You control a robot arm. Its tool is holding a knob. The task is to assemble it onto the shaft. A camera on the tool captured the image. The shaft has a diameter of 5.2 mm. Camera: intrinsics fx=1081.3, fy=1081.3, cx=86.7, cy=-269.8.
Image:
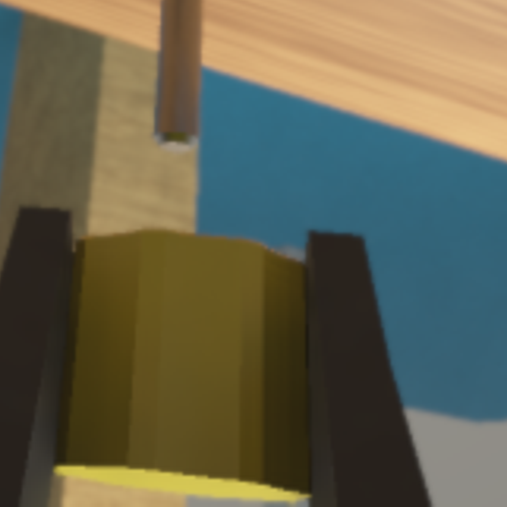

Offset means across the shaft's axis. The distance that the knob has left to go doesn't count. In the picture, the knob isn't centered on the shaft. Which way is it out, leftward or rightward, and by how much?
Rightward, 1.7 mm
